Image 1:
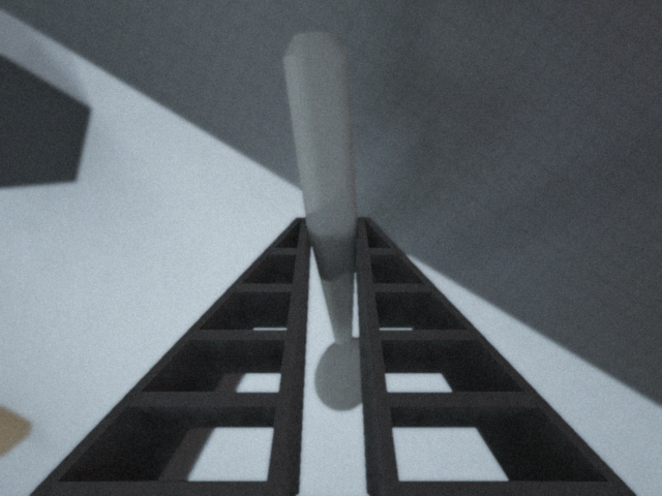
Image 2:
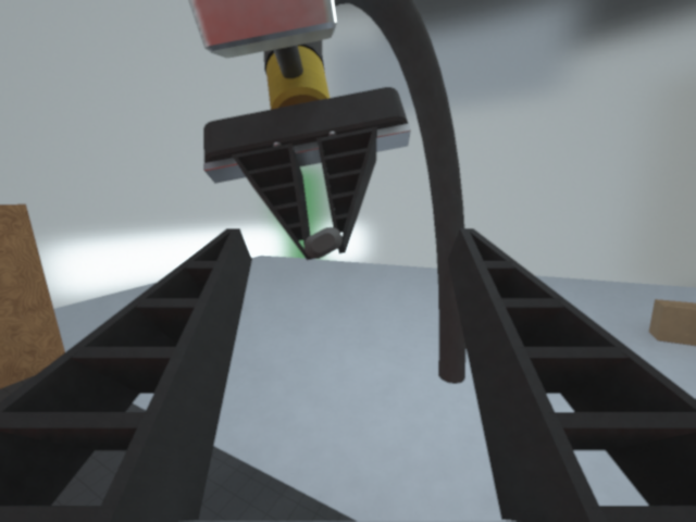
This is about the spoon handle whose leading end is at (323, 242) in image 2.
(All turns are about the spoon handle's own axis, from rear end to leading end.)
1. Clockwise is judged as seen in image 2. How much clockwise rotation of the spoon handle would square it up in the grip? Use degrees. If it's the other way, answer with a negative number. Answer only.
18
